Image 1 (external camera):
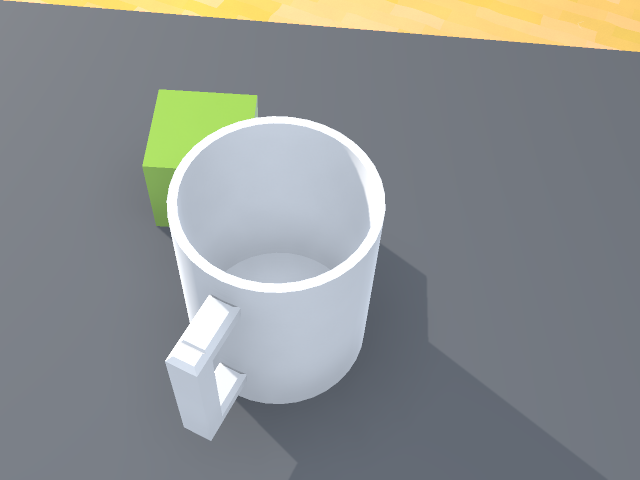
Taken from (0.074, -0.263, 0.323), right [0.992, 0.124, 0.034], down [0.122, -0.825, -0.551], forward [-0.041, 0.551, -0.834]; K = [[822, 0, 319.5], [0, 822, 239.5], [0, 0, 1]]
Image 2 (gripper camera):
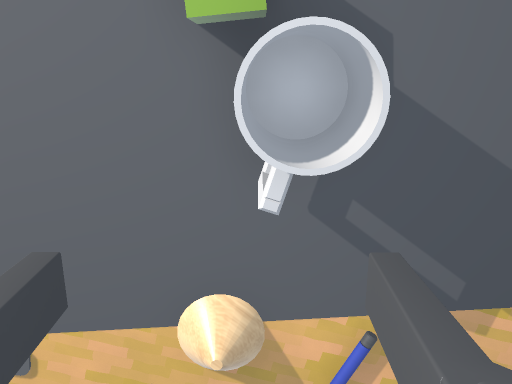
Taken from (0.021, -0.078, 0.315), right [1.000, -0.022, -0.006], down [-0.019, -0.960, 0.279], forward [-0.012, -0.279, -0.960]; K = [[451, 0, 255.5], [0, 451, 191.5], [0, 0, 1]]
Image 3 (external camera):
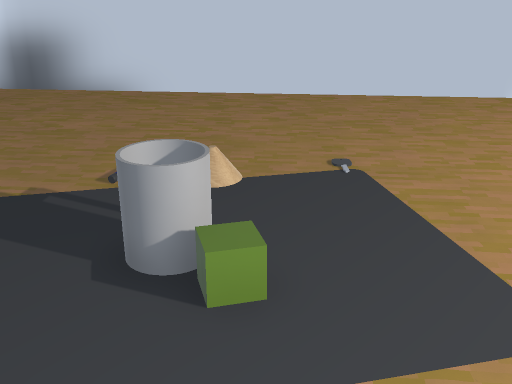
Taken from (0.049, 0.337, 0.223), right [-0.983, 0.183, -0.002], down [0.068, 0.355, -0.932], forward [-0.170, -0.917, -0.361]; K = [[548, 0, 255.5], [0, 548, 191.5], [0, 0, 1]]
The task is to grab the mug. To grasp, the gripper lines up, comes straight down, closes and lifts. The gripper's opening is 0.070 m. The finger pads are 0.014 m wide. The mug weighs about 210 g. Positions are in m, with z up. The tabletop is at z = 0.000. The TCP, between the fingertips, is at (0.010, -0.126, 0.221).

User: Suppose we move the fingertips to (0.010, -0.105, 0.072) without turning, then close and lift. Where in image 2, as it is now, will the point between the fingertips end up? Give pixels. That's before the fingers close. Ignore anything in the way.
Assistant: (240, 113)

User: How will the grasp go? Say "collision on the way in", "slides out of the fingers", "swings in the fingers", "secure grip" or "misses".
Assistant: secure grip
